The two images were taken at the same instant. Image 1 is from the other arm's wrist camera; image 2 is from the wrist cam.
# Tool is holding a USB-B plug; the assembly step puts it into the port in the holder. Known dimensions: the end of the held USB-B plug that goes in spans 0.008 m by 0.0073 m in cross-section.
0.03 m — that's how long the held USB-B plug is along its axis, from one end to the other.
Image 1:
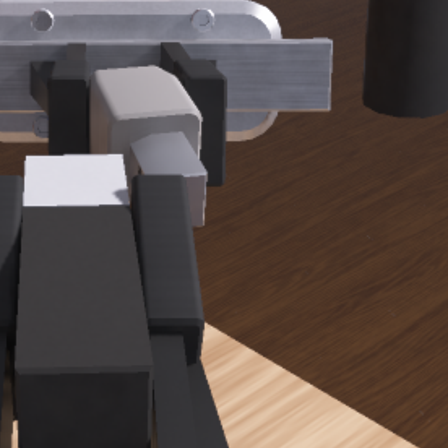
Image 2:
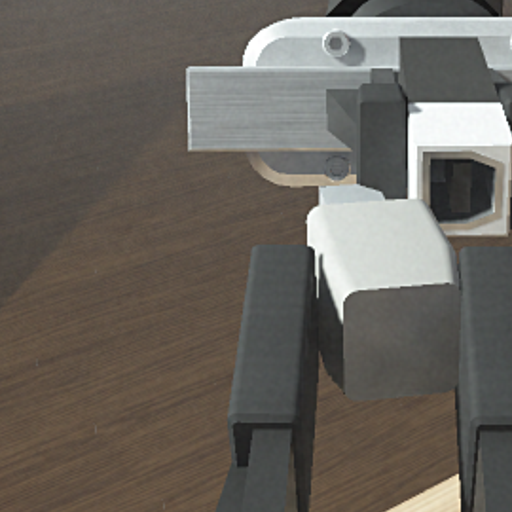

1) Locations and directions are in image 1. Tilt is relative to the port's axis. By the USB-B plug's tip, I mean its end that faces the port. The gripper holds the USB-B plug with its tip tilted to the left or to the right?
The tip is tilted to the right.

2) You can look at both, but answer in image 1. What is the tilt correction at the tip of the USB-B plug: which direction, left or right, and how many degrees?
Left, 9°

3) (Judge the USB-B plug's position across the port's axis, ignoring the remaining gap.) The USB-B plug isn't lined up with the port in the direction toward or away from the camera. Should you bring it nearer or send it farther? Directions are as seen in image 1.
Nearer

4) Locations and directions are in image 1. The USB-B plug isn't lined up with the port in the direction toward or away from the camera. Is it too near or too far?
Too far

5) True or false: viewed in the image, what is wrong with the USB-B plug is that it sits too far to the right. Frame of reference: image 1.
True

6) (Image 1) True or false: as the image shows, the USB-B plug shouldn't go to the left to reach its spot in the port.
False

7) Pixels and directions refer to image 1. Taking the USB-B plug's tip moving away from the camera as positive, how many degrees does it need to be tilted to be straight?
-4°

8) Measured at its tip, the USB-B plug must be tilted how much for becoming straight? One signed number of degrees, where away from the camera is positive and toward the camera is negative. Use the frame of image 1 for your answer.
-4°

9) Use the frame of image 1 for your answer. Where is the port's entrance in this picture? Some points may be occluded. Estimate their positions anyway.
[74, 198]

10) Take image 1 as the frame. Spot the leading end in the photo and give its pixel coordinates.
[178, 203]

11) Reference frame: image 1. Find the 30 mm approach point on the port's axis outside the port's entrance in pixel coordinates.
[70, 104]

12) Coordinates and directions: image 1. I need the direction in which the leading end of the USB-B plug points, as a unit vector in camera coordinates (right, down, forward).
[0.18, 0.46, -0.87]

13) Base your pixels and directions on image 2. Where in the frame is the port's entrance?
[462, 191]

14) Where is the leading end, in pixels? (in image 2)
[350, 215]

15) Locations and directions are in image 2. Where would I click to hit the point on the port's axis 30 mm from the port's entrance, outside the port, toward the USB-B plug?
[490, 323]

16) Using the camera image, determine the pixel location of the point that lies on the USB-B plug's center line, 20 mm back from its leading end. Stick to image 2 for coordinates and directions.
[381, 292]

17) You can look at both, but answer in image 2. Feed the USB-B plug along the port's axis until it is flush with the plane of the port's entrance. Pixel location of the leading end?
[350, 207]

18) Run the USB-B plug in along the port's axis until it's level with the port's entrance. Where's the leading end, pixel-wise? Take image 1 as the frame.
[180, 211]

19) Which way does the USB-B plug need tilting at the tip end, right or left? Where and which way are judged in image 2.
Right

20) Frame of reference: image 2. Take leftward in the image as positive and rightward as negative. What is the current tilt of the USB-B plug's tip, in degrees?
9°

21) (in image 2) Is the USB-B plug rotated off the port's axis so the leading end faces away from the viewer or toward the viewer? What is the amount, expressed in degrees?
1° away

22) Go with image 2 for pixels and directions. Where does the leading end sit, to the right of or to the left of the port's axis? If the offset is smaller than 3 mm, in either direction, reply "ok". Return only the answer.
Left
